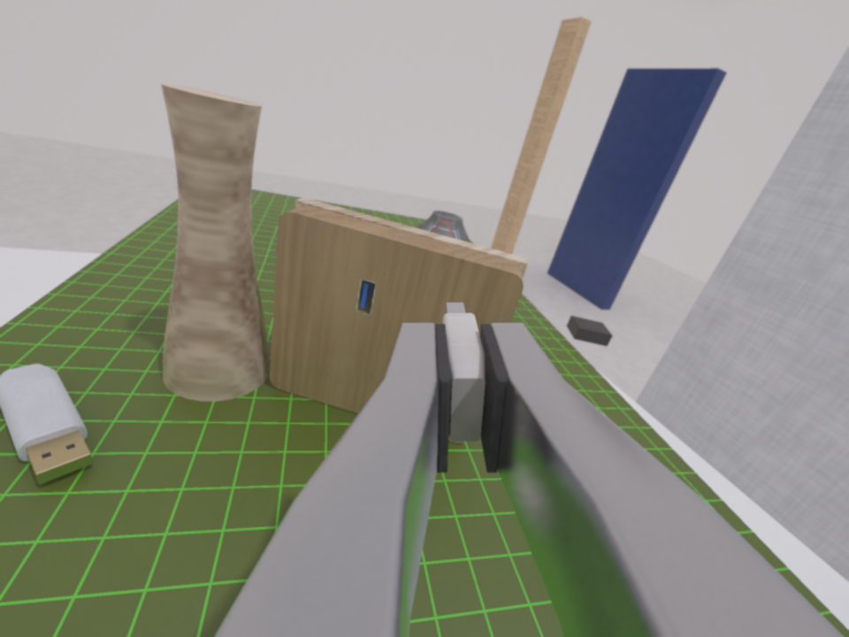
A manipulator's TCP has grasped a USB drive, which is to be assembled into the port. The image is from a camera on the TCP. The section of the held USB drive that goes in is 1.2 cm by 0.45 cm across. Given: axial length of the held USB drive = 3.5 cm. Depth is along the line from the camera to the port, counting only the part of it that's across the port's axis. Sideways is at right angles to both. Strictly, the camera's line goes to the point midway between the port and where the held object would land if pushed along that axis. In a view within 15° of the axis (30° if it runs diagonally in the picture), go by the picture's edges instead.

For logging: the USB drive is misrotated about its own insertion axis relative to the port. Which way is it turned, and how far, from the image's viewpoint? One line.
counterclockwise 13 degrees
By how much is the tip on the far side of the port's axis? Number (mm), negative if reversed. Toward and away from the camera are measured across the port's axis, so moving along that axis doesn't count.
-23.8
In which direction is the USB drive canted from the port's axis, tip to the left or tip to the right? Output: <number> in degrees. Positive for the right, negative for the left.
-10
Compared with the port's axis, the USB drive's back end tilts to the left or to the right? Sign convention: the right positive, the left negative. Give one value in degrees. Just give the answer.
10
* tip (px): (454, 323)
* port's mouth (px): (365, 297)
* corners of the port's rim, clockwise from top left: (361, 279), (375, 283), (369, 314), (356, 310)
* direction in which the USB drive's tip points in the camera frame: [0.00, -0.45, 0.89]
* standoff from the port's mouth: 32.7 mm
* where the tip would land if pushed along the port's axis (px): (464, 281)
